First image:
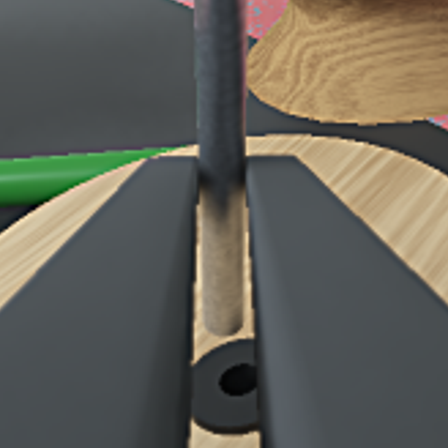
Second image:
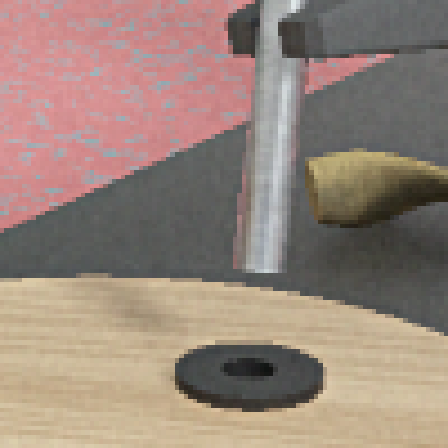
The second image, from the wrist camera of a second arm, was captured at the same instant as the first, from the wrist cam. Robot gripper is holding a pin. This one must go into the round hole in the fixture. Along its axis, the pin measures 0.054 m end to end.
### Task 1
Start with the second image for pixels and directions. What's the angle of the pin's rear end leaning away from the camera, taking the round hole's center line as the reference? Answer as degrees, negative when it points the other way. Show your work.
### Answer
If it were straight, the pin would be seen about 71° from end-on
It's seen about 87° from end-on
Its rear end leans 87 - 71 = 16° further from the camera, so its tip points nearer to the camera
Answer: +16
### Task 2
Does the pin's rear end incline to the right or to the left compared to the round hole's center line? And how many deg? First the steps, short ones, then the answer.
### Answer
Tip at (259, 270)
20 mm back along its center line: (279, 82)
If it were straight, that would be at (263, 87)
The difference has a component of 15.9 px to the right
At about 9.66 px/mm, that's 15.9 / 9.66 = 1.6 mm
Its rear end leans asin(1.6 / 20) = 5° that way, so its tip points to the left
Answer: Right, 5°
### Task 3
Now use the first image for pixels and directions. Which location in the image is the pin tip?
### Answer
(223, 319)
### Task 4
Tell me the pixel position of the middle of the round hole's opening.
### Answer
(240, 379)
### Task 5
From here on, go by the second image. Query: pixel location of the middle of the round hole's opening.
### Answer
(249, 368)
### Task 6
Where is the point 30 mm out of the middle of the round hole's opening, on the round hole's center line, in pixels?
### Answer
(255, 98)
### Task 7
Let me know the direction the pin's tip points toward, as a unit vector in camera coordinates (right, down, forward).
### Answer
[-0.10, 0.99, 0.06]
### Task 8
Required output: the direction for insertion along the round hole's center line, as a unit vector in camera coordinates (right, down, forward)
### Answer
[0.01, 0.95, 0.32]
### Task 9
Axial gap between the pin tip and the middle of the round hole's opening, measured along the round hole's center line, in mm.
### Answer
11.0 mm
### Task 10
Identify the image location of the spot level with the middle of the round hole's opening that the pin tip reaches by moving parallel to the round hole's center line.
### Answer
(256, 367)
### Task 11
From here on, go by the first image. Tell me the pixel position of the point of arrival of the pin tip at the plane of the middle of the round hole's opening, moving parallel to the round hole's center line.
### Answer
(240, 384)
